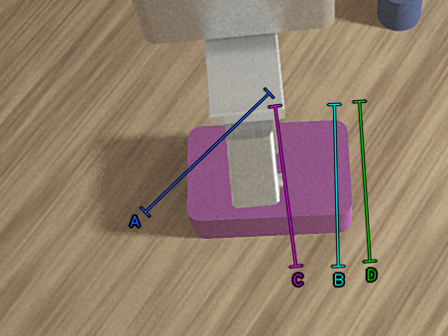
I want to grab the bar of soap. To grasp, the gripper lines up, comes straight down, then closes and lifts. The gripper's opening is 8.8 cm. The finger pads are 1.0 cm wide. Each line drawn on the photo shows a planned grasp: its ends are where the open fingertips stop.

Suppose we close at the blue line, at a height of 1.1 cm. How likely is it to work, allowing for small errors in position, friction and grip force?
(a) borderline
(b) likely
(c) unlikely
c
